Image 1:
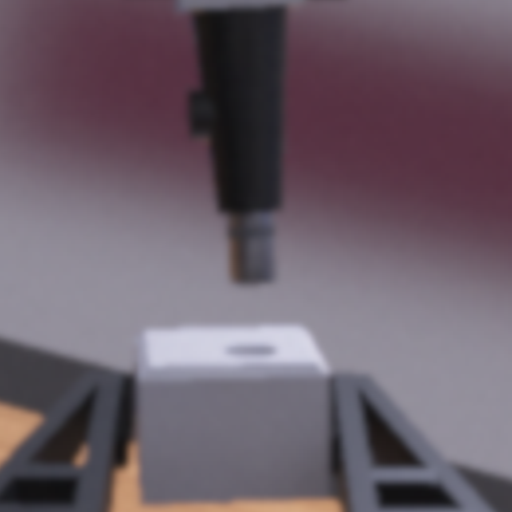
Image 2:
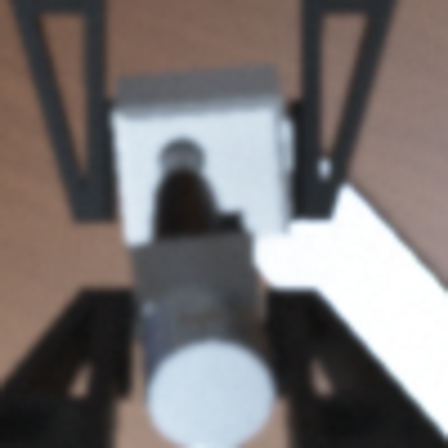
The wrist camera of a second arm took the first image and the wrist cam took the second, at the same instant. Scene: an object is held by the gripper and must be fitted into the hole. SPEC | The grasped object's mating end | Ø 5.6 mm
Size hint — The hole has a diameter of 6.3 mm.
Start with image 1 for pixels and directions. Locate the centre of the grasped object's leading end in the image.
(253, 282)
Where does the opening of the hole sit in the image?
(251, 350)
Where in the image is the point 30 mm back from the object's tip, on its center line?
(239, 19)
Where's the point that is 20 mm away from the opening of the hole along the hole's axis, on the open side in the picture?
(250, 180)
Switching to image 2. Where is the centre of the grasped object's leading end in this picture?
(180, 169)
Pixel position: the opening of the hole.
(182, 160)
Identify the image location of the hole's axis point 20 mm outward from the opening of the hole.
(183, 216)
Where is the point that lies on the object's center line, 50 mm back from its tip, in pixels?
(207, 373)
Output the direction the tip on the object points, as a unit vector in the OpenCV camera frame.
[-0.05, -0.39, 0.92]
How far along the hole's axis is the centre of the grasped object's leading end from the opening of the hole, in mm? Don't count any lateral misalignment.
8.5 mm
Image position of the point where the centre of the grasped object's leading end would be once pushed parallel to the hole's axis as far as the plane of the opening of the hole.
(180, 147)
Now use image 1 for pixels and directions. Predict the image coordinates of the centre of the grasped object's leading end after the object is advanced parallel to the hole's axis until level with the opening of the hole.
(254, 354)
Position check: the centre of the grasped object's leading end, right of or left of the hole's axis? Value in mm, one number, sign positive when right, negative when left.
+0.3
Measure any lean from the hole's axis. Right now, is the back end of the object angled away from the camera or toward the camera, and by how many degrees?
Away from the camera, 5 degrees
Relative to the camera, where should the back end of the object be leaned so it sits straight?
Toward the camera
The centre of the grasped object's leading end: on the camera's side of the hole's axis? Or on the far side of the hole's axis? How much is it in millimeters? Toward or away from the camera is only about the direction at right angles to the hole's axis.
Camera's side, 1.7 mm
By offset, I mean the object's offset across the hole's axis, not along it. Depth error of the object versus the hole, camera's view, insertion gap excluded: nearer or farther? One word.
nearer
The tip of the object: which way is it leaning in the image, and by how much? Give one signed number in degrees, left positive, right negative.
-3°
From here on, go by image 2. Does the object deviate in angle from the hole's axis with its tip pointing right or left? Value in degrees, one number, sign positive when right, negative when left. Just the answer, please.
-3
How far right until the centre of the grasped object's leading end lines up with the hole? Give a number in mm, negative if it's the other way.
+0.3
